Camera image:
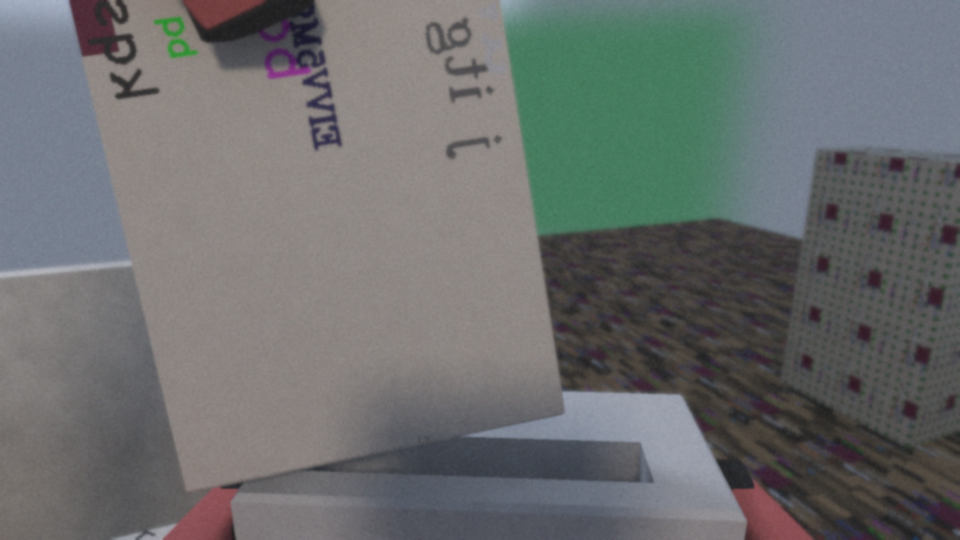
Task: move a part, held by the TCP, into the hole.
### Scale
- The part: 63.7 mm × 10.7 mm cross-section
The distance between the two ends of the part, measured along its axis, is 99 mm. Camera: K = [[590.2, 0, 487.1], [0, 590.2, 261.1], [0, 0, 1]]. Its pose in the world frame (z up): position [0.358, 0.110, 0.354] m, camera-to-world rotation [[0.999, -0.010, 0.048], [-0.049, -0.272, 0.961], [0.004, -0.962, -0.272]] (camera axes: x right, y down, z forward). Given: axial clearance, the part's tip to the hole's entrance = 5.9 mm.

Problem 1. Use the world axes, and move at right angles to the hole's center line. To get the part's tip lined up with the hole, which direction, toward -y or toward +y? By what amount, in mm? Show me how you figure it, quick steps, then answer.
Move to the right ≈ 15.6 mm, along [1.00, 0.06, 0.00]
Move further from the camera ≈ 2.5 mm, along [-0.06, 1.00, 0.03]
y: 15.6 × 0.06 + 2.5 × 1.0 = 3.4 mm
So: 3.4 mm +y
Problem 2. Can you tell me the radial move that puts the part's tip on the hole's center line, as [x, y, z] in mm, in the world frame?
[15.4, 3.5, 0.1]
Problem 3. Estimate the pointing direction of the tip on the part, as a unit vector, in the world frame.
[0.16, -0.16, -0.97]
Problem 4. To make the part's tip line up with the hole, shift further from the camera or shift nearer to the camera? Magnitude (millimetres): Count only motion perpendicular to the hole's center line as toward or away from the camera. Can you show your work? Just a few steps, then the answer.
Tip at (384, 441), hole at (471, 455)
Gap along the axis ≈ 5.9 mm
Pushed straight in, it lands at (385, 469)
Its miss has a component of 8.7 px nearer to the camera
Scale that way ≈ 3.41 px/mm
Offset = 8.7 / 3.41 = 2.6 mm
So: 2.6 mm further
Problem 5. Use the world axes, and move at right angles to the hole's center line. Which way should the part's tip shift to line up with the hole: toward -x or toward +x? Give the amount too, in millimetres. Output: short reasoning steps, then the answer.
Move to the right ≈ 15.6 mm, along [1.00, 0.06, 0.00]
Move further from the camera ≈ 2.5 mm, along [-0.06, 1.00, 0.03]
x: 15.6 × 1.0 + 2.5 × -0.06 = 15.4 mm
So: 15.4 mm +x
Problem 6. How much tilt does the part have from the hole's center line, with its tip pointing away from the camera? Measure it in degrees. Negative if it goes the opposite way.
-12
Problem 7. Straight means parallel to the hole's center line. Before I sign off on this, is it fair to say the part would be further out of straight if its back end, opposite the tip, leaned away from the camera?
Yes
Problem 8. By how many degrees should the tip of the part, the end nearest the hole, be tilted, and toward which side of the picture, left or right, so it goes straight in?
9° to the left
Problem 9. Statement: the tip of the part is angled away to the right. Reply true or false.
true
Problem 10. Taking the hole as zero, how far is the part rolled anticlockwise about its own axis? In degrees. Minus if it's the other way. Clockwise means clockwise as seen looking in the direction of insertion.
10
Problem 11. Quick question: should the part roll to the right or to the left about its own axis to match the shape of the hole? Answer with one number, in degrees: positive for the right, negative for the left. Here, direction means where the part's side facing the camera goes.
-10
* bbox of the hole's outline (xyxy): [287, 431, 654, 483]
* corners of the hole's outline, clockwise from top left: (310, 431), (640, 442), (654, 483), (287, 470)
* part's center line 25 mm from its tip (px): (357, 304)
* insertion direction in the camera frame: [0.00, 0.95, 0.30]
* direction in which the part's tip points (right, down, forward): [0.17, 0.98, 0.12]
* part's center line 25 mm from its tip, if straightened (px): (377, 310)
